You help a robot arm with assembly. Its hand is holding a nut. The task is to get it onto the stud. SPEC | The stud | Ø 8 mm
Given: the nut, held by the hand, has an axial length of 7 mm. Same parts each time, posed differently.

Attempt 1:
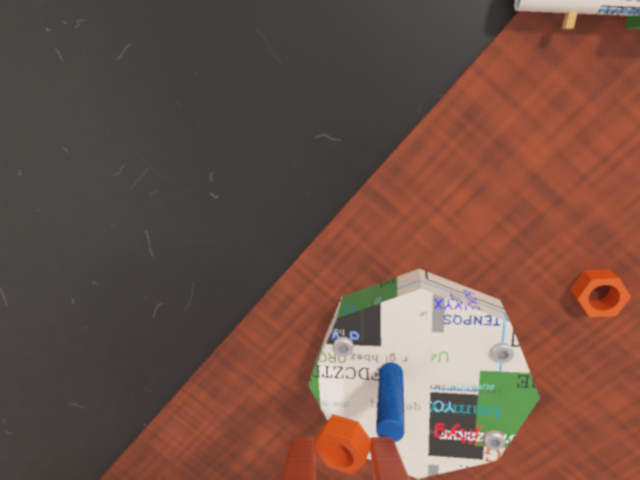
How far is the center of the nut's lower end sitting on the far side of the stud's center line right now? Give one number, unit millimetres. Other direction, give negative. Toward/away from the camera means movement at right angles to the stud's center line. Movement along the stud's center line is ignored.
1
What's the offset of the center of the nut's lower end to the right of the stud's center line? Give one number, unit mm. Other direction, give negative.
-11
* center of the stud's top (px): (390, 432)
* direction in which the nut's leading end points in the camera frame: [0.41, -0.45, 0.80]

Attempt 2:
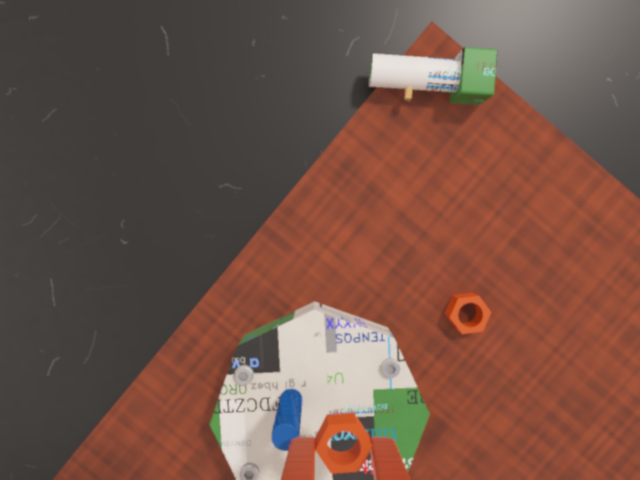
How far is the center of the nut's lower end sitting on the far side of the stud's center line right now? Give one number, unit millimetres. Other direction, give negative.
-2
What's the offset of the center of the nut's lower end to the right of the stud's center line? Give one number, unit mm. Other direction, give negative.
15
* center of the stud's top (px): (285, 437)
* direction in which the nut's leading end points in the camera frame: [-0.05, -0.04, 1.00]

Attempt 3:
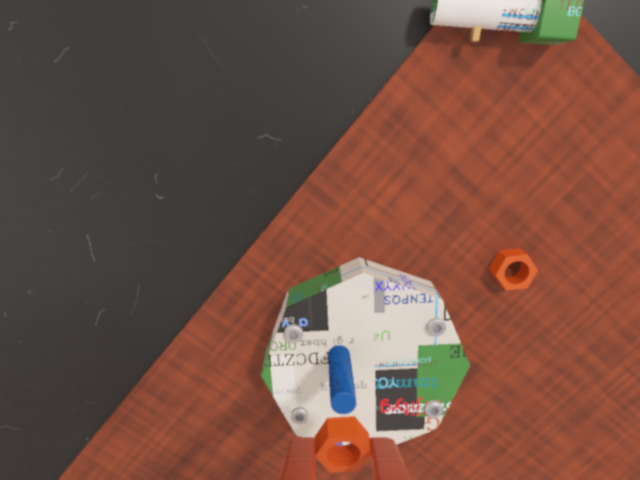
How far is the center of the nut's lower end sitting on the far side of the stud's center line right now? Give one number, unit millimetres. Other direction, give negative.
1
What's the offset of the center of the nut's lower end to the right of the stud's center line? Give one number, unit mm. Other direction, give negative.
-1
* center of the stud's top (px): (343, 404)
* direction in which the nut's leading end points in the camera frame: [-0.03, -0.42, 0.91]

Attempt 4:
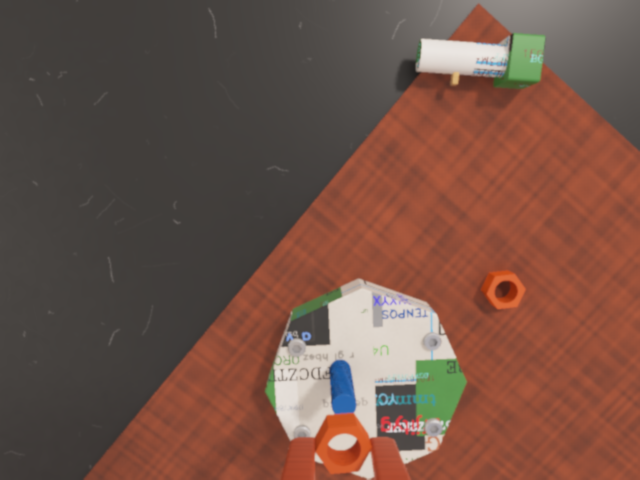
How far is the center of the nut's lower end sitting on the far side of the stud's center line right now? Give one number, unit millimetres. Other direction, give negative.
0
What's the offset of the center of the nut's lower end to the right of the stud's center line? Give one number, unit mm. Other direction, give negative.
-2
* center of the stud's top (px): (344, 406)
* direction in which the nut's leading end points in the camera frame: [-0.06, -0.14, 0.99]

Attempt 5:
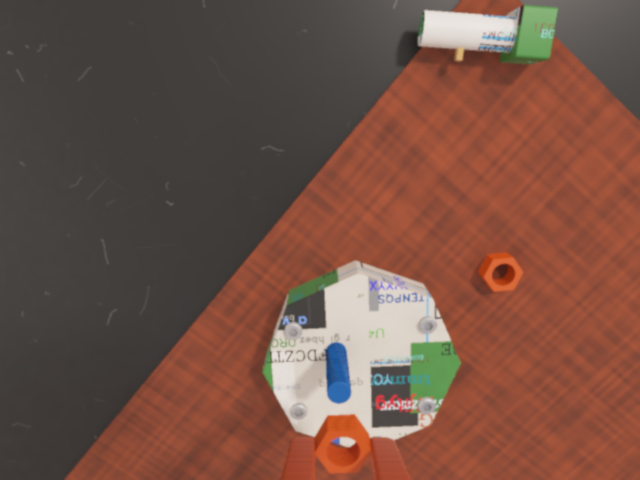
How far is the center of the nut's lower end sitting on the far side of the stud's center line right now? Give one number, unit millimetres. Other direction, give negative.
0
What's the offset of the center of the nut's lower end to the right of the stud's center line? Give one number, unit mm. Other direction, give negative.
0
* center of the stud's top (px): (339, 393)
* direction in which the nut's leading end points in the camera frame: [0.00, -0.25, 0.97]

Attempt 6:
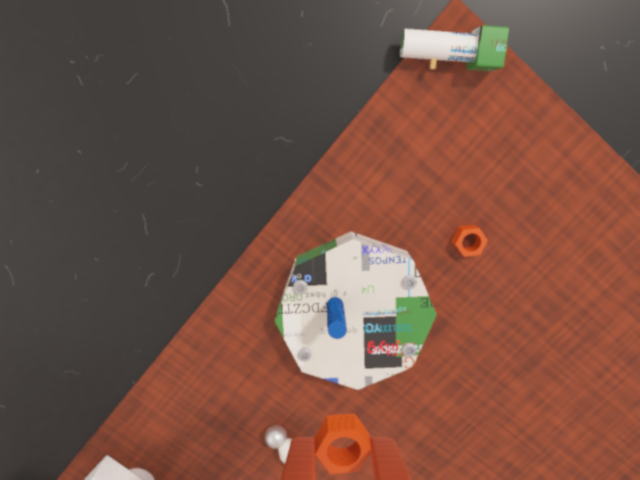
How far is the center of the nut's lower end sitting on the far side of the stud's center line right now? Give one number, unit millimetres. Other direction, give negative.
2
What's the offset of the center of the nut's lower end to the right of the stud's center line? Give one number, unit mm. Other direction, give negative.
-1
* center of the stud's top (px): (337, 330)
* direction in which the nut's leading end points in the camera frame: [-0.05, -0.25, 0.97]

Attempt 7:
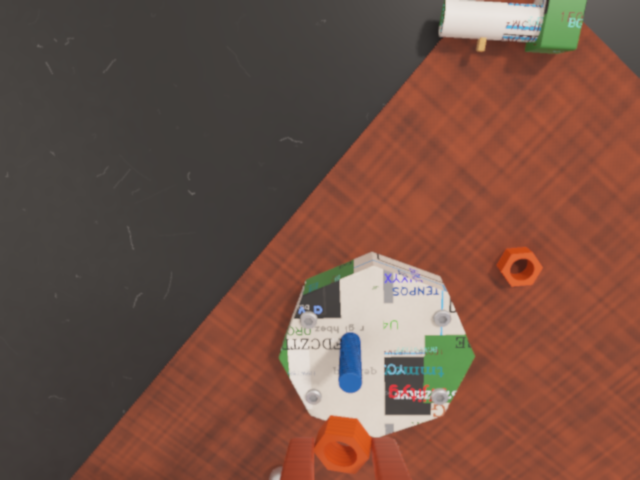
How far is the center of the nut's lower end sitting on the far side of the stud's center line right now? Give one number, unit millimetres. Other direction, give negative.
-1
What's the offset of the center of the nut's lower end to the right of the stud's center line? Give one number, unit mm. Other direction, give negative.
-1
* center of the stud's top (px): (350, 383)
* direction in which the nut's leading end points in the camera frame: [0.23, -0.40, 0.88]

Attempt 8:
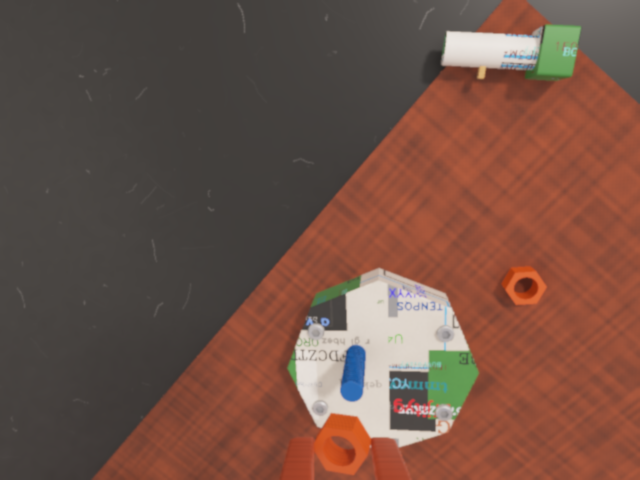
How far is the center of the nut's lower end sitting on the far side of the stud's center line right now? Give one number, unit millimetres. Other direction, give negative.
-5
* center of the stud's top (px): (351, 392)
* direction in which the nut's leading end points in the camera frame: [0.29, -0.22, 0.93]
